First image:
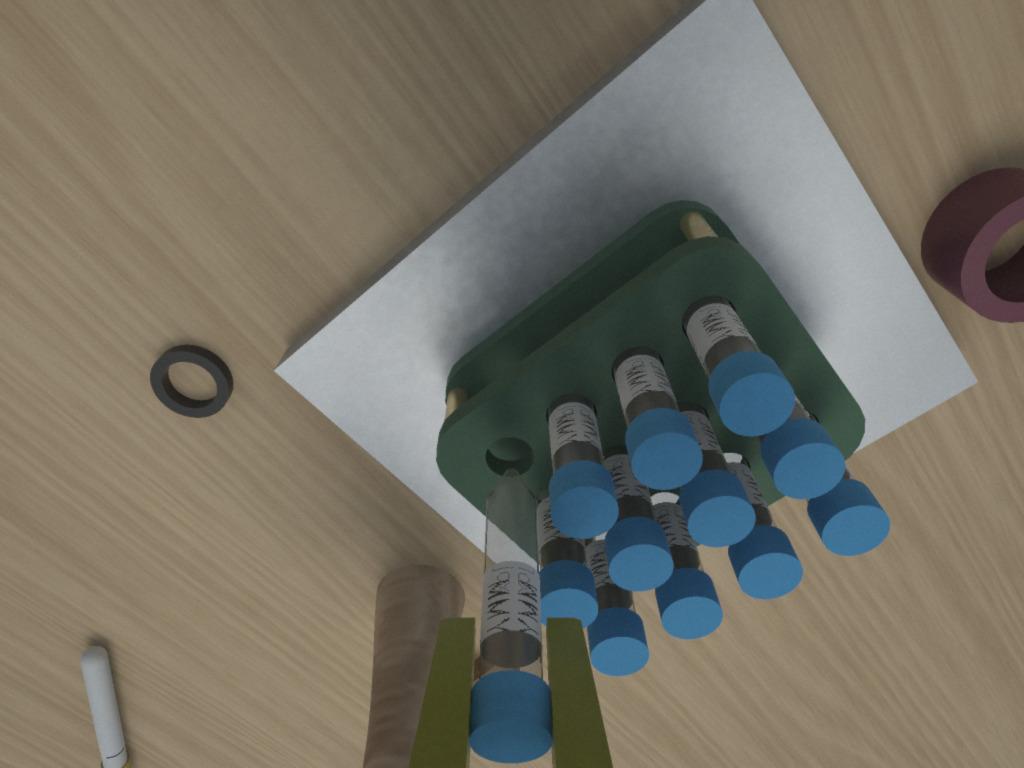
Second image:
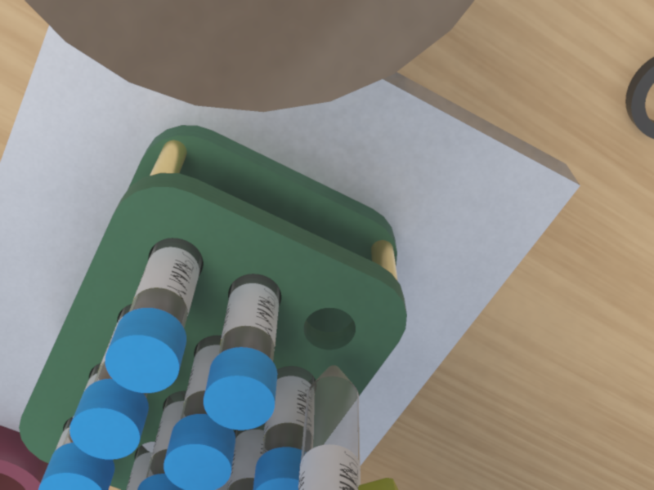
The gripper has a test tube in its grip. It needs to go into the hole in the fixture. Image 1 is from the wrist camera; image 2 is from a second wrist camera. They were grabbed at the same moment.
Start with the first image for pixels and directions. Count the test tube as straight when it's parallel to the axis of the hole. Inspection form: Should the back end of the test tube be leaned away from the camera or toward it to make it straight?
The back end should be leaned 5° toward the camera.
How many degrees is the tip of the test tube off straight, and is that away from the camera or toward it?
5°, toward the camera
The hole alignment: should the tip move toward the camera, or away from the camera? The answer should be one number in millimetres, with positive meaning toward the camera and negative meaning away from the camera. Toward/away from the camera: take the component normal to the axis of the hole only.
-3
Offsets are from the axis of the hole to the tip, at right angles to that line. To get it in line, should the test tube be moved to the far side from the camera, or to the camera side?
To the far side from the camera, 3 mm.
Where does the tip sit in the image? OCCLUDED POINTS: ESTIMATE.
[511, 472]
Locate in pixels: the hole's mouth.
[509, 457]
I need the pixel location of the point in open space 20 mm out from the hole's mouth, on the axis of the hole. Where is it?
[509, 519]
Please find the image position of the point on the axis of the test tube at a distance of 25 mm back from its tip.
[511, 570]
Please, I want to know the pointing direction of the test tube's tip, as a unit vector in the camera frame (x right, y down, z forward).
[0.00, -0.57, 0.82]
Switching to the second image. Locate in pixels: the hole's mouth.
[329, 329]
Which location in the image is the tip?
[333, 370]
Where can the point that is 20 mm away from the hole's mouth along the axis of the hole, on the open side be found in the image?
[329, 396]
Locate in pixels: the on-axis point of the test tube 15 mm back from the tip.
[331, 420]
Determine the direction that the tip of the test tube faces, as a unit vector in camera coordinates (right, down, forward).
[0.03, -0.43, 0.90]
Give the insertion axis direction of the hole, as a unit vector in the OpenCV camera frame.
[0.00, -0.50, 0.86]
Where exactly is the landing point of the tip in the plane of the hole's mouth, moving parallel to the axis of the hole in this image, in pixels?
[333, 340]
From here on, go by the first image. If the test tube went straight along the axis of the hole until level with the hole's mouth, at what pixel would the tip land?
[511, 445]
